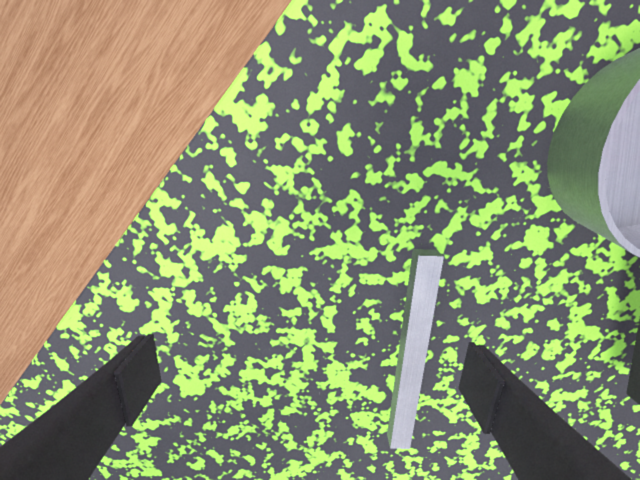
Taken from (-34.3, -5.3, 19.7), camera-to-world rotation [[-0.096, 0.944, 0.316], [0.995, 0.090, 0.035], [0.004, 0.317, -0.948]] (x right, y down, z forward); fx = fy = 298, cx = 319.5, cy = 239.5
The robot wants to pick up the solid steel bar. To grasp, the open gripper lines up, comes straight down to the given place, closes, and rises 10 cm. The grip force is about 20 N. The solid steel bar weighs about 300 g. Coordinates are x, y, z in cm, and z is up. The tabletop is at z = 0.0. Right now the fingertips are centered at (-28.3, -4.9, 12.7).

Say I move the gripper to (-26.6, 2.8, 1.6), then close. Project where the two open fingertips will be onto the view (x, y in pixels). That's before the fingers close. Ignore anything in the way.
(363, 271) and (493, 275)

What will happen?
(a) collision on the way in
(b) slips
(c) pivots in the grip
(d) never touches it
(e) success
d
